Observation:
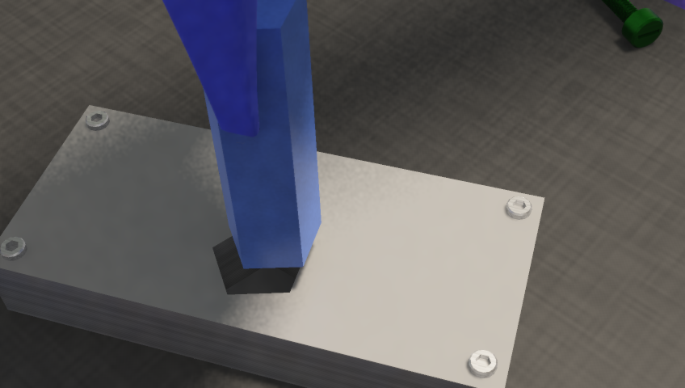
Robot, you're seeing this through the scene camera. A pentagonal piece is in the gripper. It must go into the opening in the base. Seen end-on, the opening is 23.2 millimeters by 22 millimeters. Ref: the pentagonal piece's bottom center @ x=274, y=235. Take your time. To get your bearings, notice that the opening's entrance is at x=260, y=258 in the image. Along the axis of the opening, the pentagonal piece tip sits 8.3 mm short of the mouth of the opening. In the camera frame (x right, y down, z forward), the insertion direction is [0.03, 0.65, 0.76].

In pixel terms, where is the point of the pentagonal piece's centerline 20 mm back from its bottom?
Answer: x=267, y=176

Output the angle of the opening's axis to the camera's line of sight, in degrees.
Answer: 37

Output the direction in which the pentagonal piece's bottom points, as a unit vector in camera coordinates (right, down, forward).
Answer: [0.02, 0.66, 0.75]

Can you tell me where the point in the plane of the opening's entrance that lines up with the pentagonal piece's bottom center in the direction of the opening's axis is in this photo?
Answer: x=277, y=257

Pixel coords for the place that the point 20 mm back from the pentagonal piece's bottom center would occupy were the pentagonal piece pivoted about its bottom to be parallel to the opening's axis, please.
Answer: x=266, y=178

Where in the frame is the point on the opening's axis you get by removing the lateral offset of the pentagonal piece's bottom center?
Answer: x=256, y=237

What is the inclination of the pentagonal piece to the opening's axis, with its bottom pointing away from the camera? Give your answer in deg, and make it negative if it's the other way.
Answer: -1
